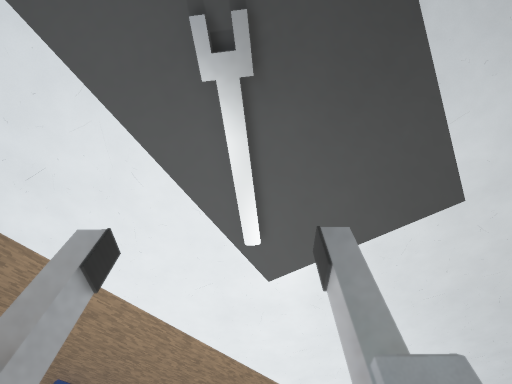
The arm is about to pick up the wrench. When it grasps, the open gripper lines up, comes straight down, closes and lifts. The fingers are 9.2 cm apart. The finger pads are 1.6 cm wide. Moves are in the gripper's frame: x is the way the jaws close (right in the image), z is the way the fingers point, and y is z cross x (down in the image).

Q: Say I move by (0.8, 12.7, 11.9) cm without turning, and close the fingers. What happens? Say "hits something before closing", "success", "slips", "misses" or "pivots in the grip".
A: misses

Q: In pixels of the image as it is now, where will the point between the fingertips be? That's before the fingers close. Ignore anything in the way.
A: (246, 249)
